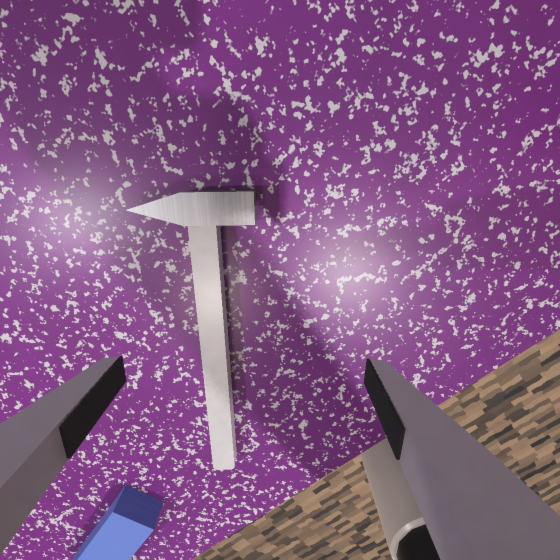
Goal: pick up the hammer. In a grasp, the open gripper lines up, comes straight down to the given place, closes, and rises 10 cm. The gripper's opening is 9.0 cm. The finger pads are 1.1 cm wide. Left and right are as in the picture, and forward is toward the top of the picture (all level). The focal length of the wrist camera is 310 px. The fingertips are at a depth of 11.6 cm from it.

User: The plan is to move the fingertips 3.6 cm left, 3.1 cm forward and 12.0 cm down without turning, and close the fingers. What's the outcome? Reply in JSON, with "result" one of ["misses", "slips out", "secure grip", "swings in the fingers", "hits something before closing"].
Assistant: {"result": "secure grip"}
